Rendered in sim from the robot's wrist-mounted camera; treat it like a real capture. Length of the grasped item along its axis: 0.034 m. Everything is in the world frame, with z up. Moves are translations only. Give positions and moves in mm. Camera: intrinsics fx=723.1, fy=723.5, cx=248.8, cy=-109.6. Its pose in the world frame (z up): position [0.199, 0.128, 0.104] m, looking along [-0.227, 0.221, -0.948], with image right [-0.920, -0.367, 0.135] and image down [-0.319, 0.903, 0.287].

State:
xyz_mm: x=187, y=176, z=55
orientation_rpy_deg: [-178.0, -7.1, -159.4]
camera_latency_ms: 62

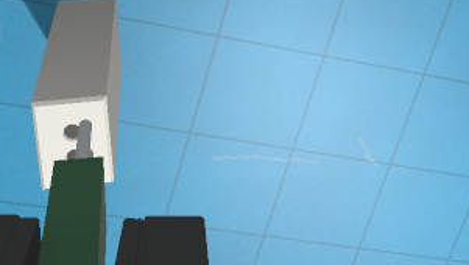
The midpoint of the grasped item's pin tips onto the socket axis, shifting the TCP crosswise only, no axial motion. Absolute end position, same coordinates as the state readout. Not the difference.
x=187, y=183, z=55
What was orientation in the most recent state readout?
[-178.0, -7.1, -159.4]
